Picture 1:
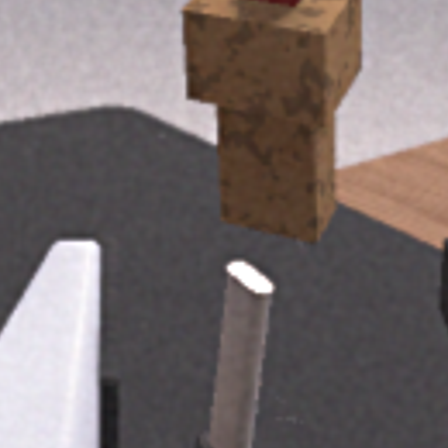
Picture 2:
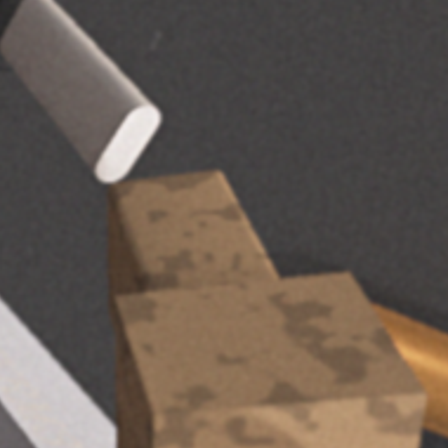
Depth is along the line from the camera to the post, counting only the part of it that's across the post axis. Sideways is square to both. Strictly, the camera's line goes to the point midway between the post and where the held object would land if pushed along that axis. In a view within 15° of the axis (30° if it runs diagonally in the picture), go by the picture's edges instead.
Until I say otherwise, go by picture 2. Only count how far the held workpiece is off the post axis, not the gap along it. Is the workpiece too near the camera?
No

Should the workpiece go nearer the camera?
Yes

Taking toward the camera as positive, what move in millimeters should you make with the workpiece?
2.2 mm

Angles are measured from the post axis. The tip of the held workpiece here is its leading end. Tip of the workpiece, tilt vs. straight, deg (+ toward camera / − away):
-10°

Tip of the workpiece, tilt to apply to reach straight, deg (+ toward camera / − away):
10°

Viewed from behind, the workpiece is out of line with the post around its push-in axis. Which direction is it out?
Counterclockwise

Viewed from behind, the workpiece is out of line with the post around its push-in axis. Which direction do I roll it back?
Clockwise

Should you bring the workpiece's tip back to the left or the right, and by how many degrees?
The left, 8°

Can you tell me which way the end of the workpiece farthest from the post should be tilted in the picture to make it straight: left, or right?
Right

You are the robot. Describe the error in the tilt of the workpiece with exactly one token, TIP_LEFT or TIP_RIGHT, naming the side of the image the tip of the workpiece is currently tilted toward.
TIP_RIGHT

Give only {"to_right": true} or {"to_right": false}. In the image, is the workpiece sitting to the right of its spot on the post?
{"to_right": false}
